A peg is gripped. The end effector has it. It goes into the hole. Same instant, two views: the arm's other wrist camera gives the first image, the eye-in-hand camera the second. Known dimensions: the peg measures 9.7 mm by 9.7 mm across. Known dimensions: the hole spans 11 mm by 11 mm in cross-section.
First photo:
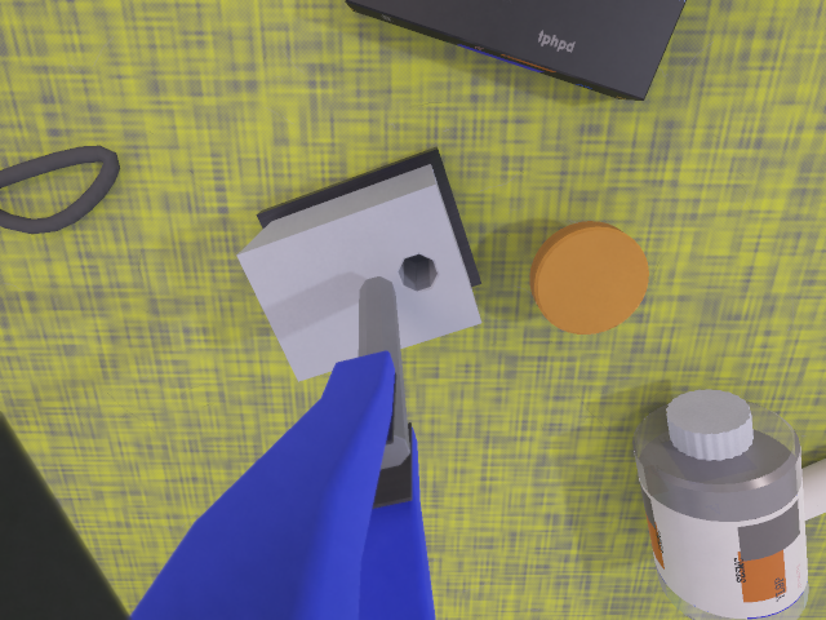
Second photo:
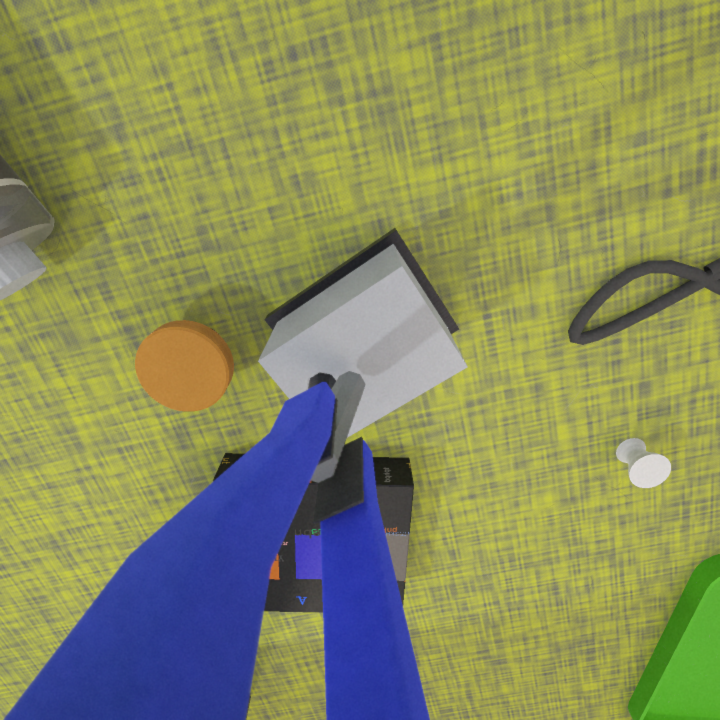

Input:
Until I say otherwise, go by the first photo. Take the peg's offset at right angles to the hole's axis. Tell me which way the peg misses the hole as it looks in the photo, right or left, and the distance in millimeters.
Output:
Left, 11.5 millimeters
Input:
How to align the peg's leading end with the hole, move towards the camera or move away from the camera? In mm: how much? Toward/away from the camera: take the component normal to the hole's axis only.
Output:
3.4 mm towards
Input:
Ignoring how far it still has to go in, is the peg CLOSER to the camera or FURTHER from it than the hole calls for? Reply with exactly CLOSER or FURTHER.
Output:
FURTHER
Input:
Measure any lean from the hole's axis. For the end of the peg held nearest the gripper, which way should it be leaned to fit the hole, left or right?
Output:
left
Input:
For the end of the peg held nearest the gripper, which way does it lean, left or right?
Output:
right
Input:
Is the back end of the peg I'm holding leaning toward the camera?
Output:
No.
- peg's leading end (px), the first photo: (377, 291)
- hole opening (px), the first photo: (417, 273)
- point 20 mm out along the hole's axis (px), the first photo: (418, 296)
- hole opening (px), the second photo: (322, 387)
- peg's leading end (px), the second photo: (351, 384)
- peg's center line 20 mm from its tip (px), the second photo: (342, 403)
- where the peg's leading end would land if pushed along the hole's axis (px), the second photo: (351, 374)
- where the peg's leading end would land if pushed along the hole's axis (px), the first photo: (379, 281)
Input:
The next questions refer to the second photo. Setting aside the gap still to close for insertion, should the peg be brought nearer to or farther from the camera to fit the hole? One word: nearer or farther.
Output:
farther
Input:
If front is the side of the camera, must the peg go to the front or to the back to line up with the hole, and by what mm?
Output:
To the back, 6.5 mm.
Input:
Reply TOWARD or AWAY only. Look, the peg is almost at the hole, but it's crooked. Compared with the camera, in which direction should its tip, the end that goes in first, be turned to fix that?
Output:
TOWARD
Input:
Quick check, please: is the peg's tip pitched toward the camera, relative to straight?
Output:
No
